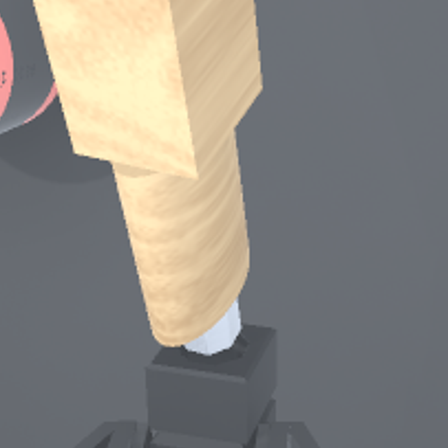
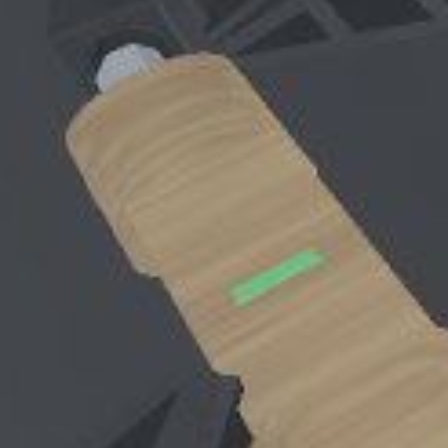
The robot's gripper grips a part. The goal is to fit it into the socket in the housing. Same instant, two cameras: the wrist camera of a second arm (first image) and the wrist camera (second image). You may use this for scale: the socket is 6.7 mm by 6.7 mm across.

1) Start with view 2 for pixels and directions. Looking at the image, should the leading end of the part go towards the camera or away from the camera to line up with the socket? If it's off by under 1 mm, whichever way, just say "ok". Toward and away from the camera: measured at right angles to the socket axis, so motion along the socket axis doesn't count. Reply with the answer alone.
ok

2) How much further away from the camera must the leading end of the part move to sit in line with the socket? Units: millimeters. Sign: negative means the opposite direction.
-0.4

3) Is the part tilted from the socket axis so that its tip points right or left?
left

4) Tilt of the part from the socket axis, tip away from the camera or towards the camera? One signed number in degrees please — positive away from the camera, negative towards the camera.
10

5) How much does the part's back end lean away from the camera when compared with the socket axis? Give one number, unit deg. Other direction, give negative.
-10
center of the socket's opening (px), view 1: [213, 345]
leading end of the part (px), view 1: [210, 332]
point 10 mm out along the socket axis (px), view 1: [211, 259]
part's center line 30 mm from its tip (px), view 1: [167, 93]
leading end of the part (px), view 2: [131, 73]
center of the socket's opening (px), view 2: [130, 61]
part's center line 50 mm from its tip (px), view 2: [333, 376]
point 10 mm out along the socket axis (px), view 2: [128, 126]
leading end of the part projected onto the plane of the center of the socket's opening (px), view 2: [131, 64]
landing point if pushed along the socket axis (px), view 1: [210, 344]

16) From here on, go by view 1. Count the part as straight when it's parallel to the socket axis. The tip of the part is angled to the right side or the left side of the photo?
It is angled to the right side.
